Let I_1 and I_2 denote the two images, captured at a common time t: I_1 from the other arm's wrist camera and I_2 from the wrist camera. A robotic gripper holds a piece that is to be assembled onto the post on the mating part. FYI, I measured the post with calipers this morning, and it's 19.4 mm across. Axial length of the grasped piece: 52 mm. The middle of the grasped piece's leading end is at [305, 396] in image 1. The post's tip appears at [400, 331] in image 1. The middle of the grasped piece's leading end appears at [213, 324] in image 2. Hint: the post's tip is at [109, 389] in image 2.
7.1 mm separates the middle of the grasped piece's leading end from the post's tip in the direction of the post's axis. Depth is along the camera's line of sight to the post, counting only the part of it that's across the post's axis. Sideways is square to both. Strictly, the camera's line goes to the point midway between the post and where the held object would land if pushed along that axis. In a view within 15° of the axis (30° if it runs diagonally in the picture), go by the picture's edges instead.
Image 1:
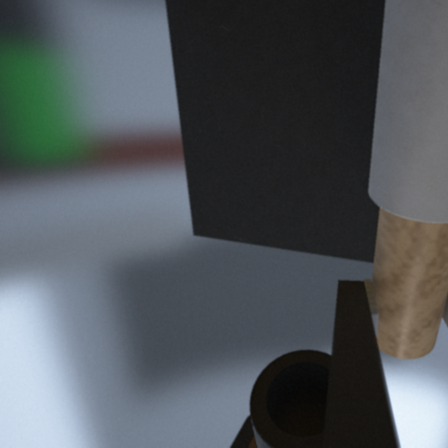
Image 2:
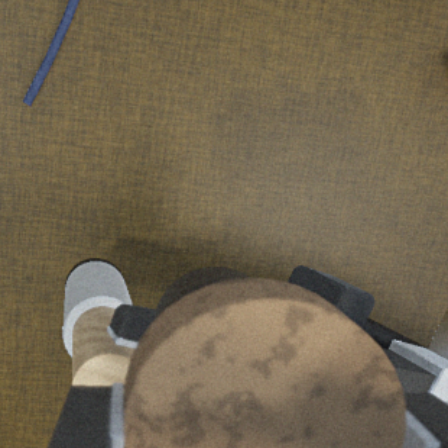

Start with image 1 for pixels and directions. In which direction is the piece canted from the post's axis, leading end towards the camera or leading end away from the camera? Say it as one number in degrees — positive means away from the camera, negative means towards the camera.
-5
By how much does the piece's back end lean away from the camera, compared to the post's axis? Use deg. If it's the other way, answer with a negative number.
+5
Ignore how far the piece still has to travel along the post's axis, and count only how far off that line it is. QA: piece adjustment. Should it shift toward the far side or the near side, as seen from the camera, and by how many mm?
Far side, 19.9 mm
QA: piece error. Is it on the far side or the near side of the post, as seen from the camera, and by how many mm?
Near side, 19.9 mm
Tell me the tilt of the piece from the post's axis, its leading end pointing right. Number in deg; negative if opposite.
-1
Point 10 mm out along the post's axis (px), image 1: [396, 355]
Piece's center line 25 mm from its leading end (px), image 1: [308, 443]
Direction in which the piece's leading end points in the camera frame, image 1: [-0.02, -0.83, -0.55]
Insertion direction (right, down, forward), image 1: [0.01, -0.88, -0.48]
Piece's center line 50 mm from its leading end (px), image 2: [259, 427]
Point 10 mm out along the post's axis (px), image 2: [112, 407]
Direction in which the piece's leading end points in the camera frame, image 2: [0.04, -0.26, 0.96]
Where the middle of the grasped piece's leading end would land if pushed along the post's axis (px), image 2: [206, 315]
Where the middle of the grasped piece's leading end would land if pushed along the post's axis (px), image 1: [305, 377]
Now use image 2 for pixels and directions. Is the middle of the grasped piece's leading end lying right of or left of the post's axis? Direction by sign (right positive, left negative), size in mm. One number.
+29.7
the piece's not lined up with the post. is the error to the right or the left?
to the right
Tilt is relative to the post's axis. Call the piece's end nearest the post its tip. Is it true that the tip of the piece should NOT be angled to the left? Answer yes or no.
no
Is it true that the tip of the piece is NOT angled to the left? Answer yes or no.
yes
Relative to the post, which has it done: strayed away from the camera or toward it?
toward
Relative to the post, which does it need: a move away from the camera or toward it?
away
